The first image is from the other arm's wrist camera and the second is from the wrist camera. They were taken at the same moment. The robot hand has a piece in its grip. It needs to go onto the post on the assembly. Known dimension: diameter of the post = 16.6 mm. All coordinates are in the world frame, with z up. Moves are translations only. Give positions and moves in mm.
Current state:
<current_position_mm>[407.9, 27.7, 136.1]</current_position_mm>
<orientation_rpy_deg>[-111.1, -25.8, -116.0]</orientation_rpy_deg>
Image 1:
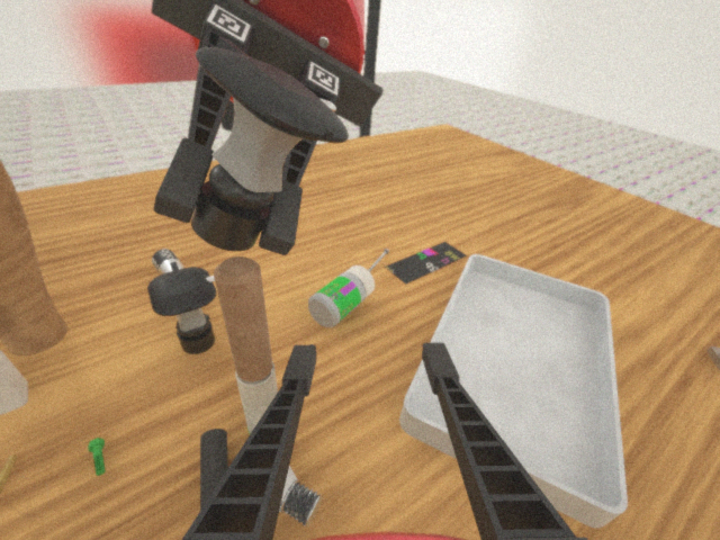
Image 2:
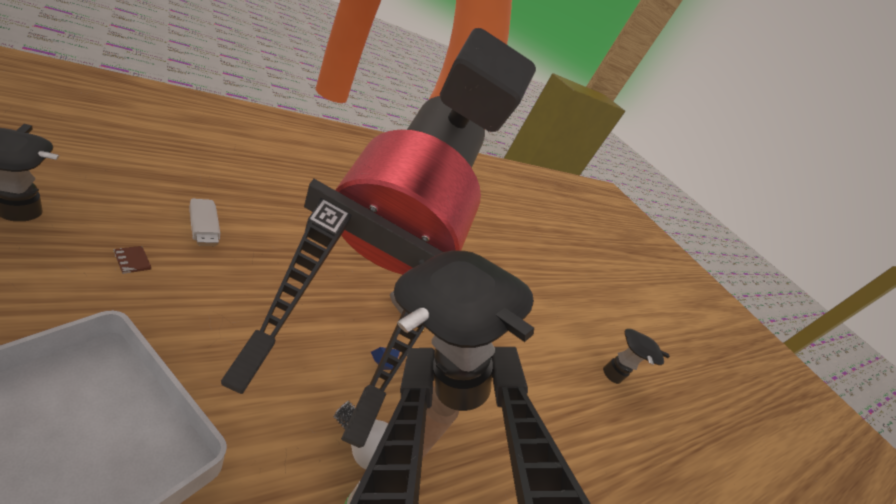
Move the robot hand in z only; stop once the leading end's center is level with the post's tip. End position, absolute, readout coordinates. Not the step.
[407.9, 27.7, 121.6]
